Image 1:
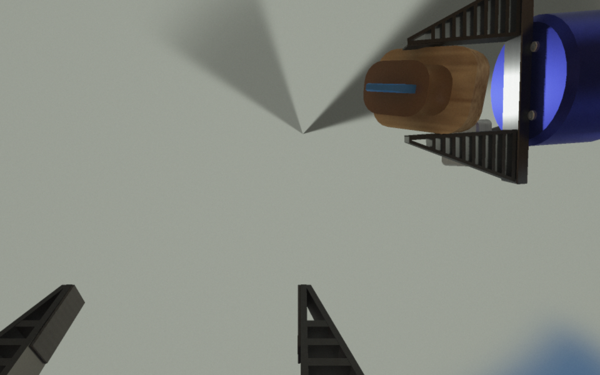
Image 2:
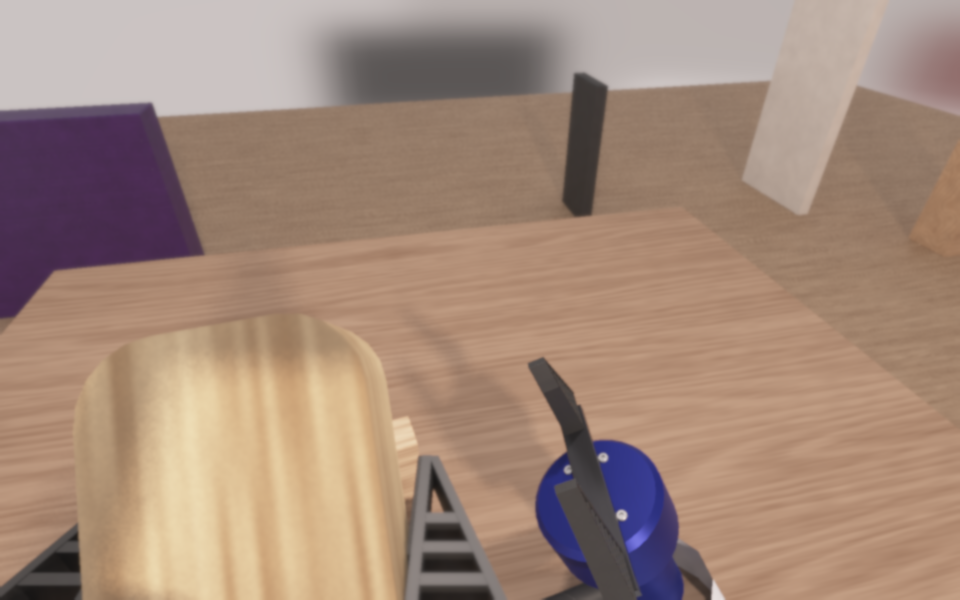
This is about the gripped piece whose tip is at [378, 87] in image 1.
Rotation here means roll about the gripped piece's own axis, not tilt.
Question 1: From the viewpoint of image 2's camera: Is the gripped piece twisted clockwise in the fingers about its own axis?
No

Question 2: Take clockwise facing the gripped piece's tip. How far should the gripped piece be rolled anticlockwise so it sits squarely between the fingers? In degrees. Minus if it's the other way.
10

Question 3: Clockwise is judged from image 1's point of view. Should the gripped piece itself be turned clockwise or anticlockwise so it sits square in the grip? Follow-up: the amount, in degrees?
Anticlockwise, 10°

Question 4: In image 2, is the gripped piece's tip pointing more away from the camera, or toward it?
Away
